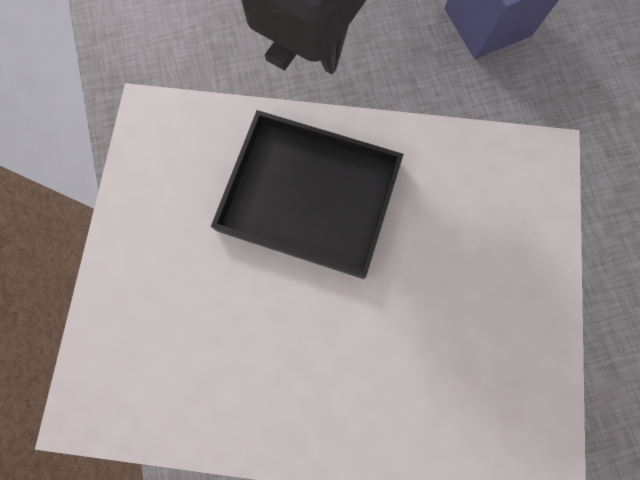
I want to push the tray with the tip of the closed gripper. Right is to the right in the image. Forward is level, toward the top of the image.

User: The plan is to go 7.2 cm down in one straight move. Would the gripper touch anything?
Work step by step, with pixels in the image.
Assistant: Path of the gripper's tip: (330, 69) to (329, 116)
Height above the table: 4.8 cm to -2.3 cm
After 4.9 cm, a finger hits the table at (333, 105).
Answer: Yes.
